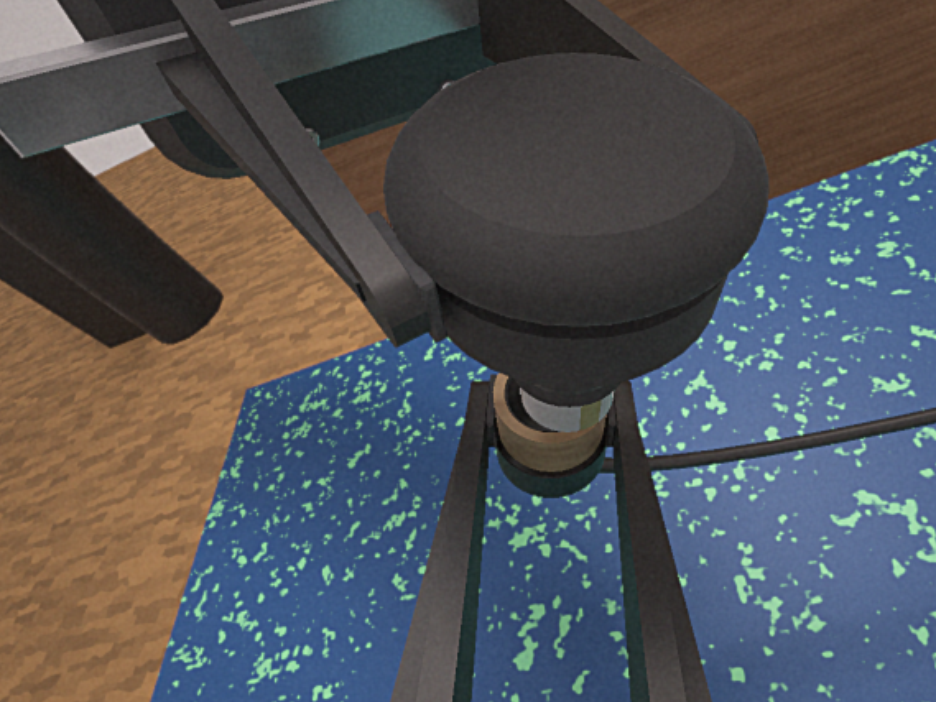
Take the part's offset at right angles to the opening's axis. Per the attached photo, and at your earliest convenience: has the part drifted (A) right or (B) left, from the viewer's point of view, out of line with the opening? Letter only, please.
A
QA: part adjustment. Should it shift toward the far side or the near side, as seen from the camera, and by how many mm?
Far side, 4.1 mm
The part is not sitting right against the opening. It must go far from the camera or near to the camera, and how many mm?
Far from the camera, by 4.1 mm.
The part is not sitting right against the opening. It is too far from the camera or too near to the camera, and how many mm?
Too near to the camera, by 4.1 mm.
